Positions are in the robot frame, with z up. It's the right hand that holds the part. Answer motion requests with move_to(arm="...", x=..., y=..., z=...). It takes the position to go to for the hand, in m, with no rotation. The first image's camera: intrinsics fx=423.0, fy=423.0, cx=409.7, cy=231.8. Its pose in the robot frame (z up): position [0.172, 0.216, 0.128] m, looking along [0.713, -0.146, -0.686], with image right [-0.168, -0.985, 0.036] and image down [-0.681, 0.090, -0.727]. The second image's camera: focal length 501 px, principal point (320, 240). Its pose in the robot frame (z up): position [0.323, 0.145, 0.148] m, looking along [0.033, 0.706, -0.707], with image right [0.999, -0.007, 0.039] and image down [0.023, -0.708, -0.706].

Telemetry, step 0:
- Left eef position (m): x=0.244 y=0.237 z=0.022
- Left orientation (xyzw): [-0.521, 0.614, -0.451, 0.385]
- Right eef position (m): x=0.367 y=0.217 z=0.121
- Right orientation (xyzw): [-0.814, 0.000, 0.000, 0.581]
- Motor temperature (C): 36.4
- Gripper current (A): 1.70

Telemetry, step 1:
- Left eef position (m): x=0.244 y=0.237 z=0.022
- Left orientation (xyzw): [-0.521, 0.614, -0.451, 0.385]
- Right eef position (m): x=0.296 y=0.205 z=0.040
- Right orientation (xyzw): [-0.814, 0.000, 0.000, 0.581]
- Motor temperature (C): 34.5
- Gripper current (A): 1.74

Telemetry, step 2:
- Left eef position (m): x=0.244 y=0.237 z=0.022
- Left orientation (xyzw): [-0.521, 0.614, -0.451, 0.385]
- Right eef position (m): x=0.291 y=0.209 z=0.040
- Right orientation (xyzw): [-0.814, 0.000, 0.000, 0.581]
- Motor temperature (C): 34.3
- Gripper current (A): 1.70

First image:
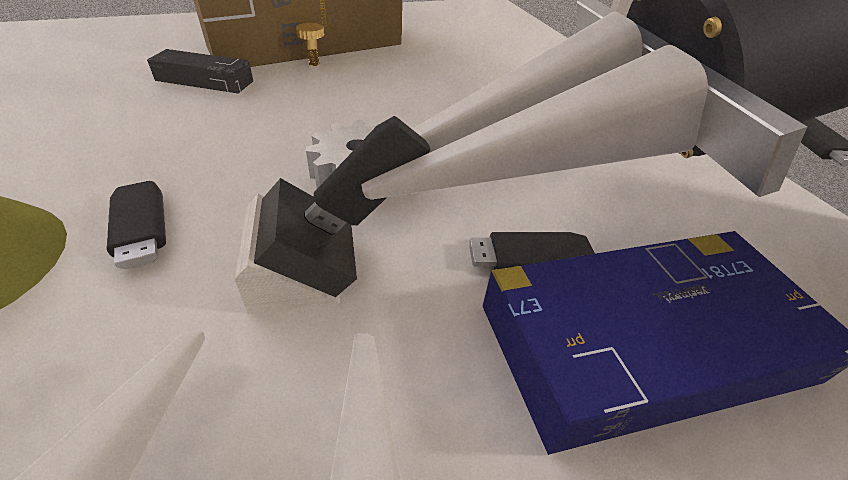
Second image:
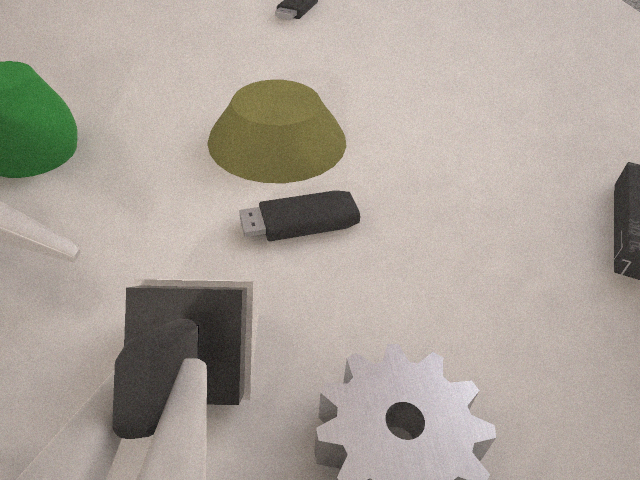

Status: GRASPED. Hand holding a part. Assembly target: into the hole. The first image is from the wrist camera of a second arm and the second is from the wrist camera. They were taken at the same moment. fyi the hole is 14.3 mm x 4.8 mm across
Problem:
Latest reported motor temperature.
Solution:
34.3 C
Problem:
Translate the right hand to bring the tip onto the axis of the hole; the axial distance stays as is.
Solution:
move_to(arm="right", x=0.291, y=0.209, z=0.040)
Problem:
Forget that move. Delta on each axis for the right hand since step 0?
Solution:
x=-0.076 y=-0.008 z=-0.081
